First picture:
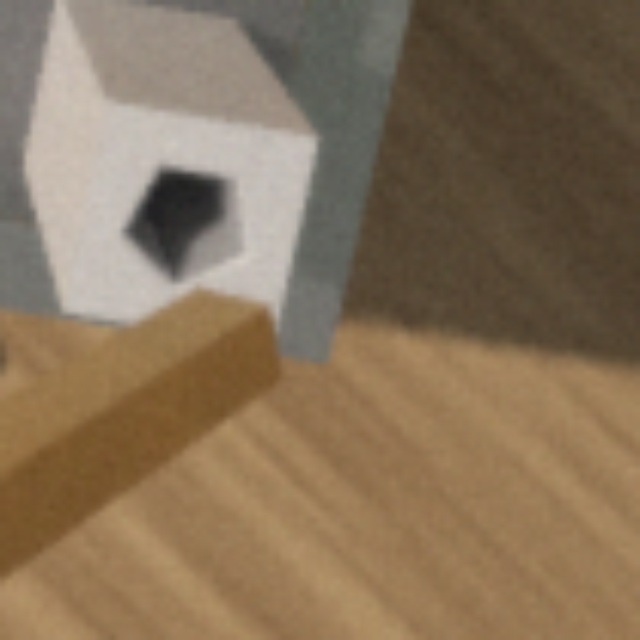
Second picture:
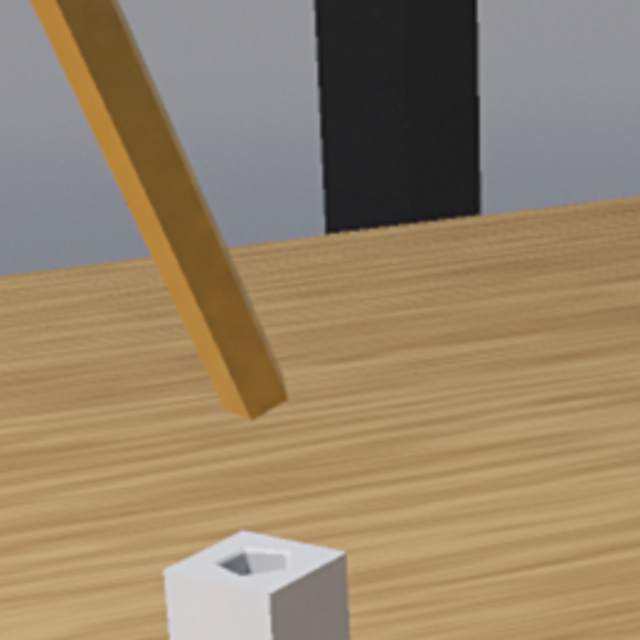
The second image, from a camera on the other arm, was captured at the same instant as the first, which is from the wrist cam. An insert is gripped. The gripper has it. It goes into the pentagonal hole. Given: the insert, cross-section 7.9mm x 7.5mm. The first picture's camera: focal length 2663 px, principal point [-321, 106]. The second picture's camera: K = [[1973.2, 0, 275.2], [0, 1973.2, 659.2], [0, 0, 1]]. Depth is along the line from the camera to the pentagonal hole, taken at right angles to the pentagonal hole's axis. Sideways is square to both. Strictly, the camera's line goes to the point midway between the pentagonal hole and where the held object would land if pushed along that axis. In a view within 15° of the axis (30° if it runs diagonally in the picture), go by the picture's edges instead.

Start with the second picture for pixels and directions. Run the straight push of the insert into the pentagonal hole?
No. Swing the insert's back end 17° right and 22° away from the camera, pivoting on its leading end. Roll it 4° clockwise, as seen from its back end. Move the insert 1.6 mm left and 1.3 mm away from the camera. Then slide it straight in.

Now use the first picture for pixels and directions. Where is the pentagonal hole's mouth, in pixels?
[190, 225]

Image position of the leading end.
[226, 346]

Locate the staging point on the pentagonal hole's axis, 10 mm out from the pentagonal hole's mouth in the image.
[209, 267]

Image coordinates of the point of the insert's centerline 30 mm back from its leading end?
[44, 463]

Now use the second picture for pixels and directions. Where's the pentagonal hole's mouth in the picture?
[255, 561]

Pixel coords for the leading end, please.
[258, 396]

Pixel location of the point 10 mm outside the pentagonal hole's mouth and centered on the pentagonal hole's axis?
[250, 481]

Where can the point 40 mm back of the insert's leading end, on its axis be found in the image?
[123, 102]

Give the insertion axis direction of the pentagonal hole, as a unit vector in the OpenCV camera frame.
[0.06, 0.91, 0.40]

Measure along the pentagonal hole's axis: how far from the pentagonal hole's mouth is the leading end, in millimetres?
20.4 mm

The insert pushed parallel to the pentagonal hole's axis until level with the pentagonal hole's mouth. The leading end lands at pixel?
[268, 564]

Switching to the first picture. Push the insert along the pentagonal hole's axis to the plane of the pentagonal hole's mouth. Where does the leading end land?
[184, 252]

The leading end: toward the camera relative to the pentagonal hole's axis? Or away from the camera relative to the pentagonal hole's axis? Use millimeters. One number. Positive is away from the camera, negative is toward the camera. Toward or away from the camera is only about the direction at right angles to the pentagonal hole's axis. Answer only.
+1.6

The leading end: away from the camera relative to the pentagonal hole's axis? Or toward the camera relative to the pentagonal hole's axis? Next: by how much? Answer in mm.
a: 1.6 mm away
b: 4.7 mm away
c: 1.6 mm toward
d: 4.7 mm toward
a
